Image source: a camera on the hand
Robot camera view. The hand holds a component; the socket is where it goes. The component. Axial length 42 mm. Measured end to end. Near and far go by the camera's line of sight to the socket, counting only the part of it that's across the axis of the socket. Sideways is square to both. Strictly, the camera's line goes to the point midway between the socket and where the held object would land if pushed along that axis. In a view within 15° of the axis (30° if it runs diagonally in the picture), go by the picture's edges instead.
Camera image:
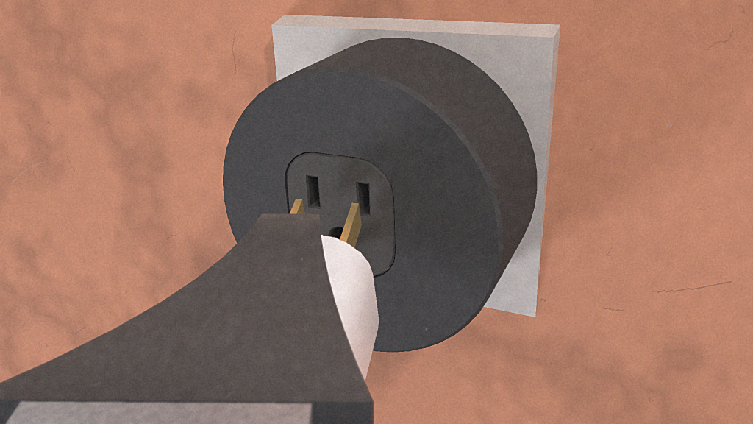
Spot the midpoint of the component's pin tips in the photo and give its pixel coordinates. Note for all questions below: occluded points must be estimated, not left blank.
(332, 227)
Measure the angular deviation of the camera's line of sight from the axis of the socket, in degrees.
37°
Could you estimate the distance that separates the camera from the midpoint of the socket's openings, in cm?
16.0 cm
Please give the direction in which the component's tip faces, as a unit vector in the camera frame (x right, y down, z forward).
[0.20, -0.67, 0.71]
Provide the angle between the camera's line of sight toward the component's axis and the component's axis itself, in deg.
47°
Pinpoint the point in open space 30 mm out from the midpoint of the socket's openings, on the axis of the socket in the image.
(268, 279)
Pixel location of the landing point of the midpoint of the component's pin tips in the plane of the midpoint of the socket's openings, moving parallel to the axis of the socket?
(339, 221)
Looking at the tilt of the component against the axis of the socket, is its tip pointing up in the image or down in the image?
up
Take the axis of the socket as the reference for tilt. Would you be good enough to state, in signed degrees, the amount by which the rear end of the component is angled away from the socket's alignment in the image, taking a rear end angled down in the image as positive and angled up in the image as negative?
+21°
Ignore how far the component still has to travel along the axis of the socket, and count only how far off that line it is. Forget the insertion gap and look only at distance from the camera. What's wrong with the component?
Too far from the camera.
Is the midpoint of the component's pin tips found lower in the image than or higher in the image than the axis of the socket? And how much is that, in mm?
lower, 0.8 mm
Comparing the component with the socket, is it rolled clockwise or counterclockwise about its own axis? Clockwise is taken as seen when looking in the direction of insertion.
clockwise
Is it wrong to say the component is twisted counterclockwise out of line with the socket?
Yes
